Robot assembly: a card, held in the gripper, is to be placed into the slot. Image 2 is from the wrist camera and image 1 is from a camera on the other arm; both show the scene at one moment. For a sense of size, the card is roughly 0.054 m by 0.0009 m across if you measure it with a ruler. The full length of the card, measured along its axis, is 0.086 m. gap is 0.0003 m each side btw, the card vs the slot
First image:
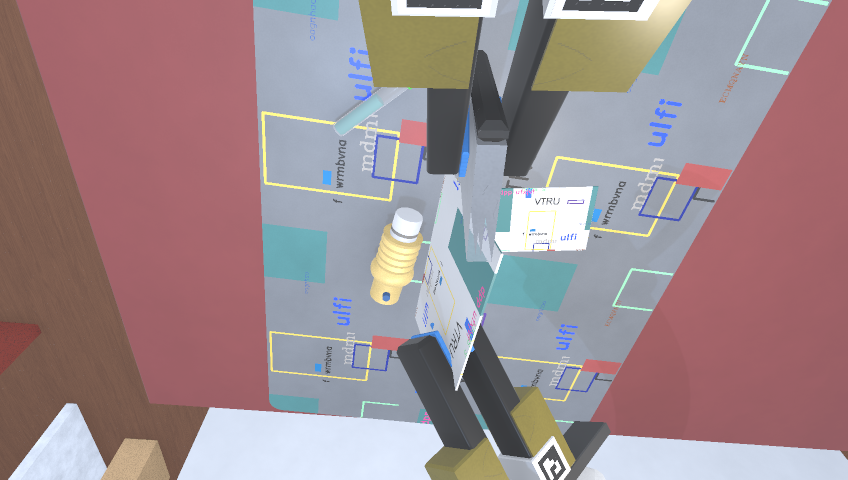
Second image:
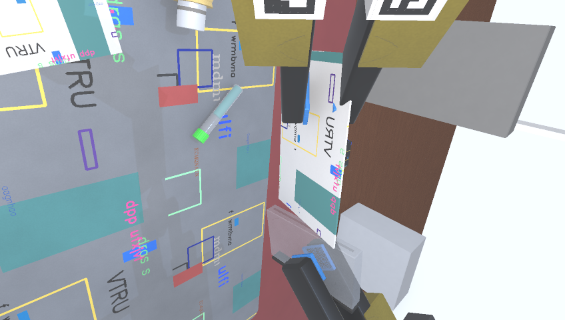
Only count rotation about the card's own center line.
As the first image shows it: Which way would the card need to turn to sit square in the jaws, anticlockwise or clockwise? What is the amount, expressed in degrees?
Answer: anticlockwise, 30°
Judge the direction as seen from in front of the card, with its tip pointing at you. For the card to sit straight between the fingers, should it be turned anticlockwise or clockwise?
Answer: anticlockwise
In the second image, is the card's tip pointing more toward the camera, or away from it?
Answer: away
